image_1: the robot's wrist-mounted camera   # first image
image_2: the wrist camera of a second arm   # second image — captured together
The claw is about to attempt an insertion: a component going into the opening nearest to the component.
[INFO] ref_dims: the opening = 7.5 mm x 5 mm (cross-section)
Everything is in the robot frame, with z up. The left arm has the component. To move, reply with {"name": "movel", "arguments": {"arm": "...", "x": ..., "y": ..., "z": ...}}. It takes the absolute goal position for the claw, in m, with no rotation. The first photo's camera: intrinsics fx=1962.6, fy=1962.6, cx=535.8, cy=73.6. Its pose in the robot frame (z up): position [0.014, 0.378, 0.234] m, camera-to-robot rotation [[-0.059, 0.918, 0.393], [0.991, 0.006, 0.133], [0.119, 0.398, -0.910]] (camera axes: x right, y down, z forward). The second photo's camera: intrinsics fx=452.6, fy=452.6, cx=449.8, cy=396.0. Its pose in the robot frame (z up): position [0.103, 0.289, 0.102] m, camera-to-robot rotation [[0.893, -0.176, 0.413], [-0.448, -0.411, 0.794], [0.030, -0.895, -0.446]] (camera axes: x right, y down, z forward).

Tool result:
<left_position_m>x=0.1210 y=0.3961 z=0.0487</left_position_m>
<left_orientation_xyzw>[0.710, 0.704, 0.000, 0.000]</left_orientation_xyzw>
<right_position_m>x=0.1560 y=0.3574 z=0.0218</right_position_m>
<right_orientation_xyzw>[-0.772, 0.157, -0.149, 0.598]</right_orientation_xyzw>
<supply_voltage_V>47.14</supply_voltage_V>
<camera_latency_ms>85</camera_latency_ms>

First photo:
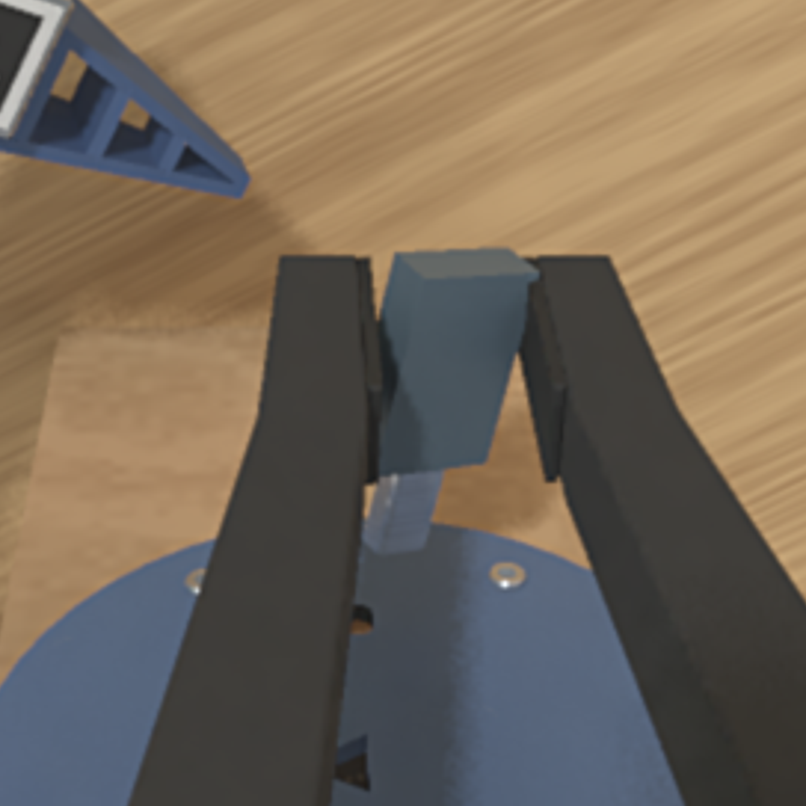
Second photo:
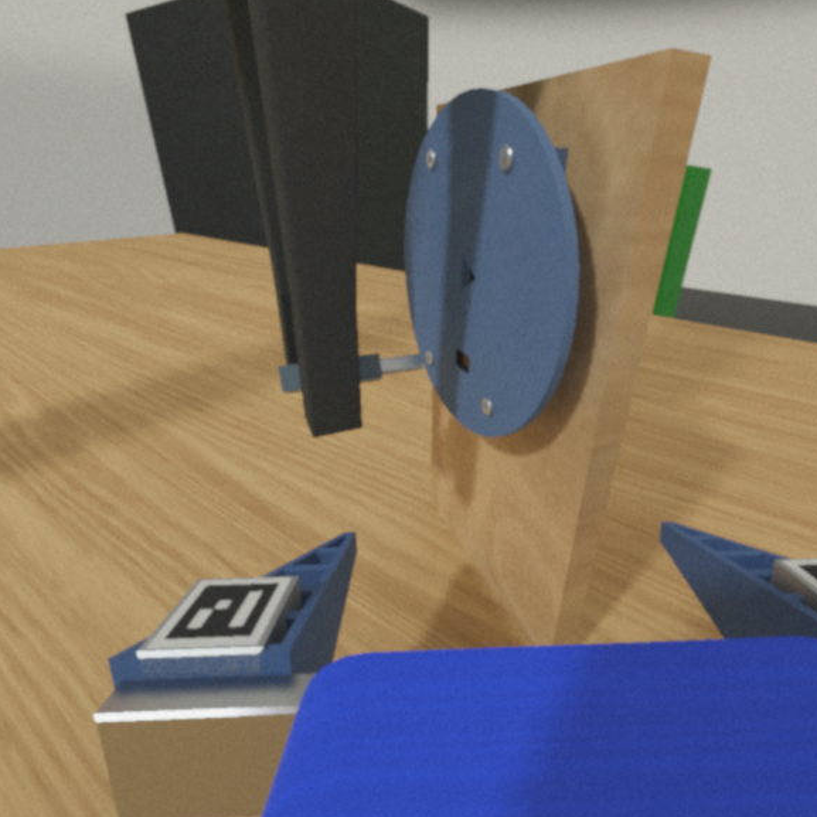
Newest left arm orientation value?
[0.710, 0.704, 0.000, 0.000]

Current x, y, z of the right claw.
x=0.1560 y=0.3574 z=0.0218

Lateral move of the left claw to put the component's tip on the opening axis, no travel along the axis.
{"name": "movel", "arguments": {"arm": "left", "x": 0.1210, "y": 0.3904, "z": 0.0496}}

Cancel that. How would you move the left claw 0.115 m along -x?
{"name": "movel", "arguments": {"arm": "left", "x": 0.0060, "y": 0.3961, "z": 0.0487}}
